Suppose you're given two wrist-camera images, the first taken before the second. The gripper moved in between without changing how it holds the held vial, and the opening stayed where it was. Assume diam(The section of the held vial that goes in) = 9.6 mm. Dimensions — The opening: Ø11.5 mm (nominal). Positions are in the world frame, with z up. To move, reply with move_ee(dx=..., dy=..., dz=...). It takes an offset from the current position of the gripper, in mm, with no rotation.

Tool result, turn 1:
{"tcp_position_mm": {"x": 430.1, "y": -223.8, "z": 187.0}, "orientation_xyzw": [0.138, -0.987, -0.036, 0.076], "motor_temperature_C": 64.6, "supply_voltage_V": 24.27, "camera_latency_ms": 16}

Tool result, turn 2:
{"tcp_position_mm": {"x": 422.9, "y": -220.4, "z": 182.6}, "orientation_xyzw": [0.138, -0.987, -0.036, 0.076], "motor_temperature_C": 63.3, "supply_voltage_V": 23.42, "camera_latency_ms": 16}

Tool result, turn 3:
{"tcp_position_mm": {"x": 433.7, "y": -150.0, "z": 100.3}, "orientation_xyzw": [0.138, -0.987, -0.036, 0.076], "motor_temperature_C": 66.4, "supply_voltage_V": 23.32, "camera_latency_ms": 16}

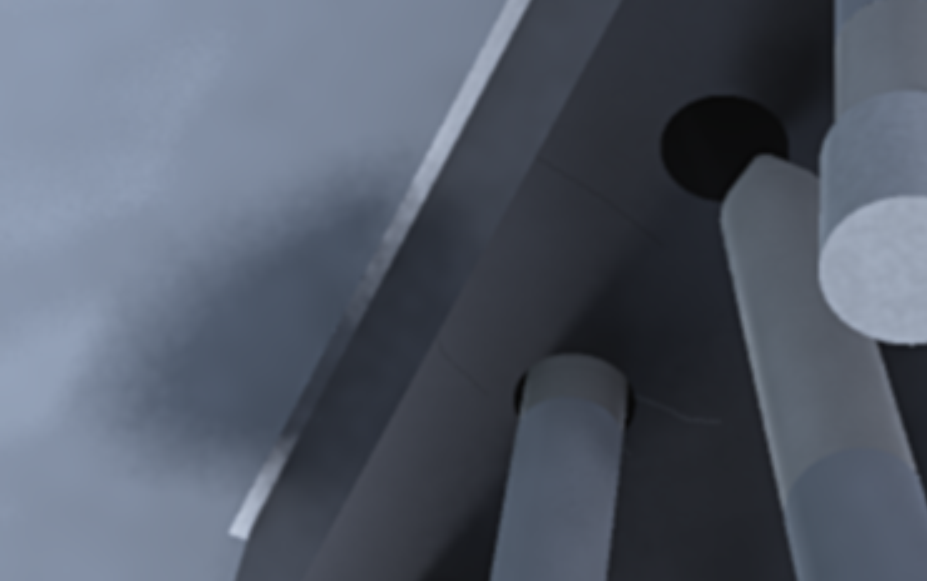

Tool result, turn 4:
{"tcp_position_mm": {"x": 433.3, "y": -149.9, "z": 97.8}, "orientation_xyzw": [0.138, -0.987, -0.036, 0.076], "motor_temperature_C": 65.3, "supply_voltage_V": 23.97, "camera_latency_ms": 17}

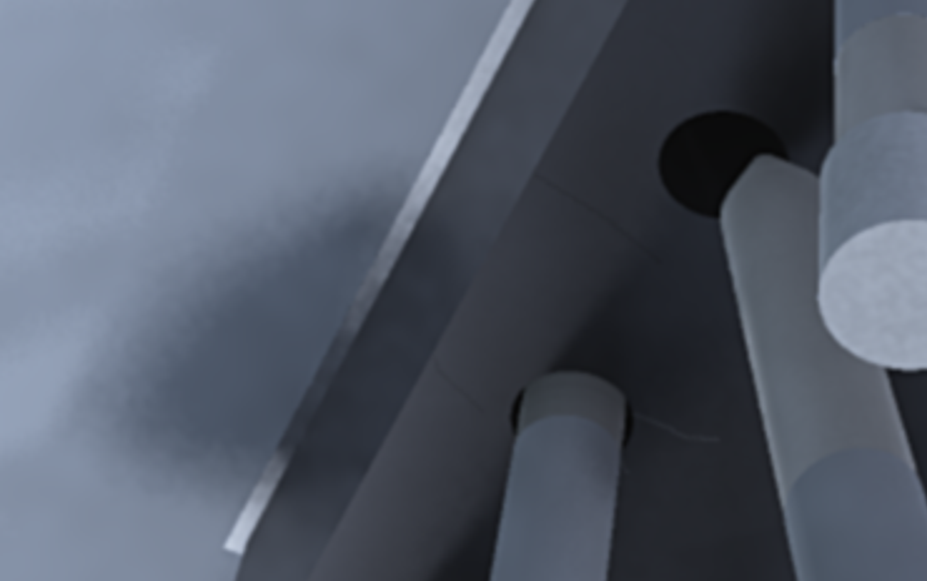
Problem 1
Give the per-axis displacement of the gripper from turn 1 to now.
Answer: {"x": 3.2, "y": 73.9, "z": -89.2}
